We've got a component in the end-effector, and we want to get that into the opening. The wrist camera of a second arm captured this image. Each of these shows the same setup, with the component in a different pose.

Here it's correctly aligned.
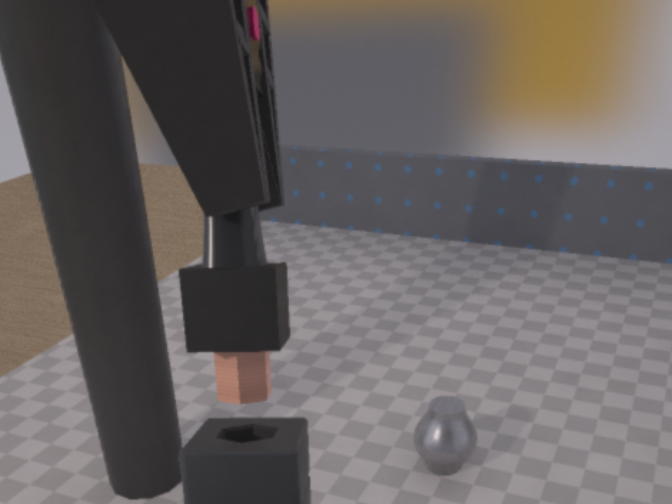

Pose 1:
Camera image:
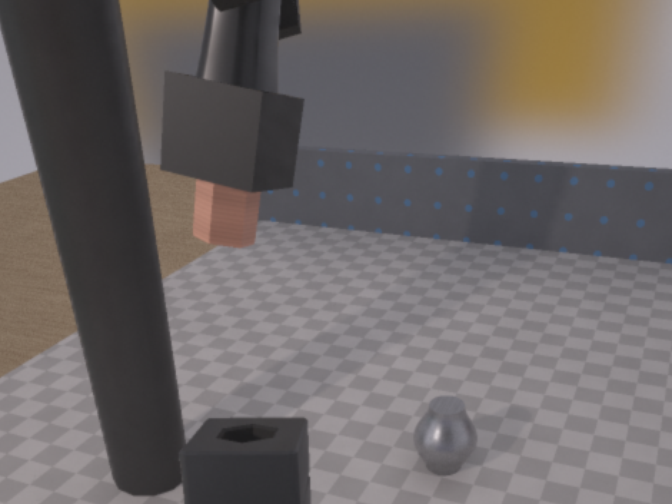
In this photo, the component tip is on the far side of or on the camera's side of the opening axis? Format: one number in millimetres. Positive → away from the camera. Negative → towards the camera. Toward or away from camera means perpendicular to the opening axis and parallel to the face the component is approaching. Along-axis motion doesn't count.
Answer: 0.3
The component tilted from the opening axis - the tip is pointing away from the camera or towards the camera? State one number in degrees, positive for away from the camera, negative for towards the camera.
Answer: 11
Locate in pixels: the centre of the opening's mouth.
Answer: (247, 432)
